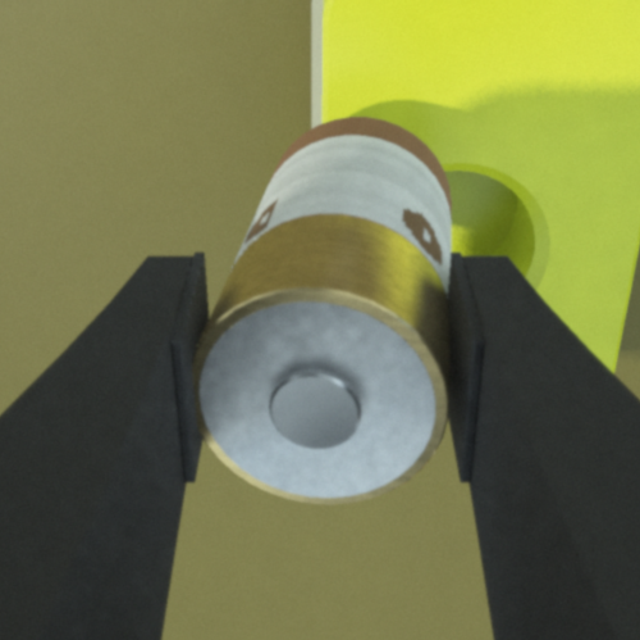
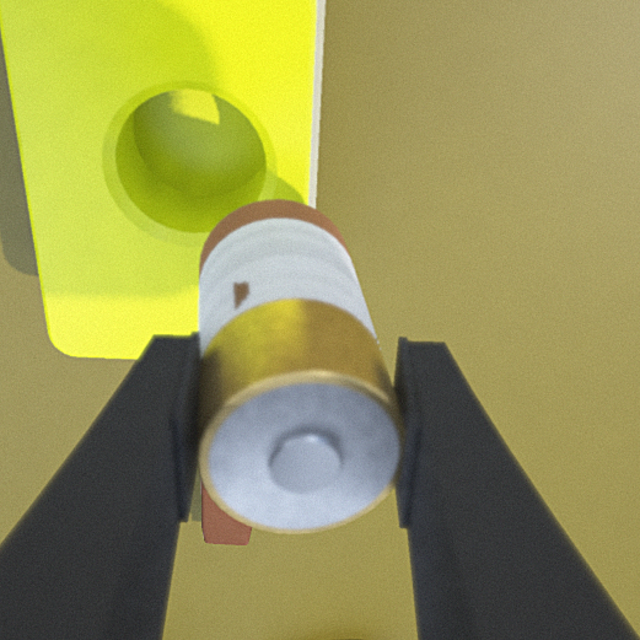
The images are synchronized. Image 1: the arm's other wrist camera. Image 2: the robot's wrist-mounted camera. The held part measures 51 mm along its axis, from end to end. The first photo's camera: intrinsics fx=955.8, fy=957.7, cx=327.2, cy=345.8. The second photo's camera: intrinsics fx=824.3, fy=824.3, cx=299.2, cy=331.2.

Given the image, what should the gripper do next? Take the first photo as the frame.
Swing the held part's back end 7 deg right, pivoting on its tip. Move the held part 12 mm right and 16 mm to the far side. Then slide it straight in.
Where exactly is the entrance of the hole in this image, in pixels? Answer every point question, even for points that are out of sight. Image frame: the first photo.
(453, 255)
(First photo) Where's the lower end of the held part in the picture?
(359, 204)
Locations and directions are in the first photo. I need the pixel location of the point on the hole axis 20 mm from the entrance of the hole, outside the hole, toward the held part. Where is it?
(468, 317)
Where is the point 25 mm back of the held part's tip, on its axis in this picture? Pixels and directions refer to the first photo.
(342, 287)
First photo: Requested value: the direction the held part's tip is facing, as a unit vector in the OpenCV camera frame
[0.11, -0.52, 0.85]
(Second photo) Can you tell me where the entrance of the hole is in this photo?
(189, 168)
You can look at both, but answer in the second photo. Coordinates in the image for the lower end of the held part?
(274, 267)
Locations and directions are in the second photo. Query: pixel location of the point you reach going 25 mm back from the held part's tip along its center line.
(287, 347)
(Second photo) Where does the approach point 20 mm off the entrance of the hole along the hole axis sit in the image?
(173, 217)
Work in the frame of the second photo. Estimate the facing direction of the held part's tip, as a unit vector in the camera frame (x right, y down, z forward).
[-0.10, -0.54, 0.84]
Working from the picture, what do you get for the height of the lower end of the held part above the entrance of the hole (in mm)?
11 mm
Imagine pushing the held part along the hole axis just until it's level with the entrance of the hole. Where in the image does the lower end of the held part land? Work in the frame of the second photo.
(276, 239)
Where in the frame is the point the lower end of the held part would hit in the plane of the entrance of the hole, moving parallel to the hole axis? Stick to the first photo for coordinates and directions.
(357, 176)
